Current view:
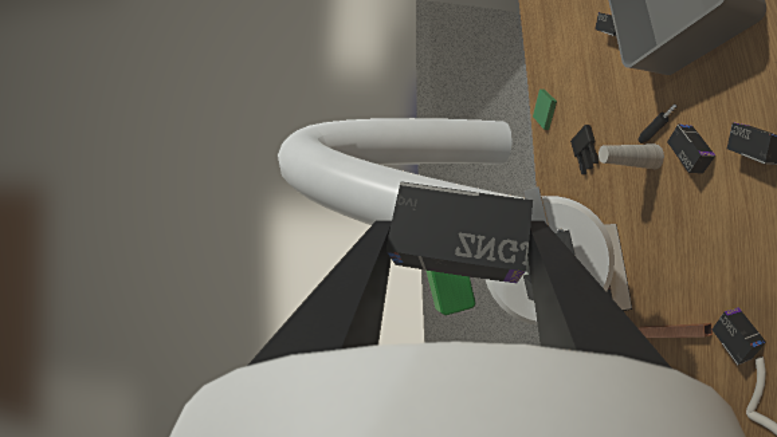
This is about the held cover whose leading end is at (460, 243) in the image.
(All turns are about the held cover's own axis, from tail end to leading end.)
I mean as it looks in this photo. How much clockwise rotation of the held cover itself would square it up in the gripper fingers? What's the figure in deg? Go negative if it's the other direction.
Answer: -9

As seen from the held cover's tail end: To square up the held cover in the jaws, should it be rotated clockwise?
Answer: No

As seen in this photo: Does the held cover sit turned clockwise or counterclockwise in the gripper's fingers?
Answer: Clockwise

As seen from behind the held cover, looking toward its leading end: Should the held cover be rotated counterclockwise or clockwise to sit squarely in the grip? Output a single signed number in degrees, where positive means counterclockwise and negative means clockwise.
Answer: 9
